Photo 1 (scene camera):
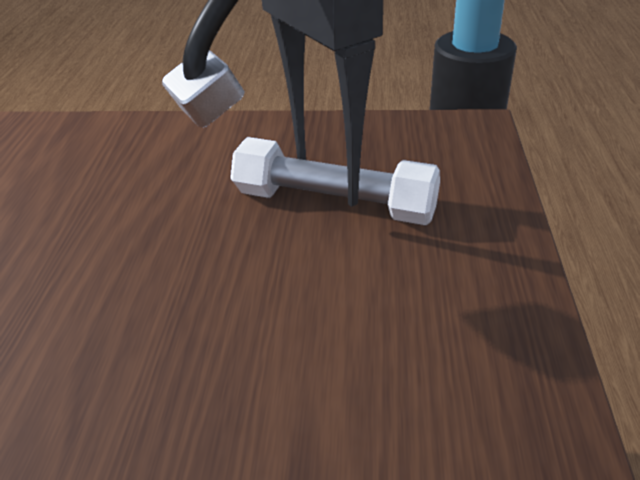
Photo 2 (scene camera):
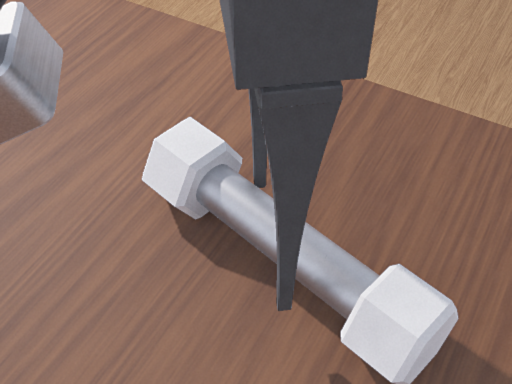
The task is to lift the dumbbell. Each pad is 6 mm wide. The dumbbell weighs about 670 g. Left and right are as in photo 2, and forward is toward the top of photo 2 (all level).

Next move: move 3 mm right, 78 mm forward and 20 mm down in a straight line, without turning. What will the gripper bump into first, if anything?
The dumbbell
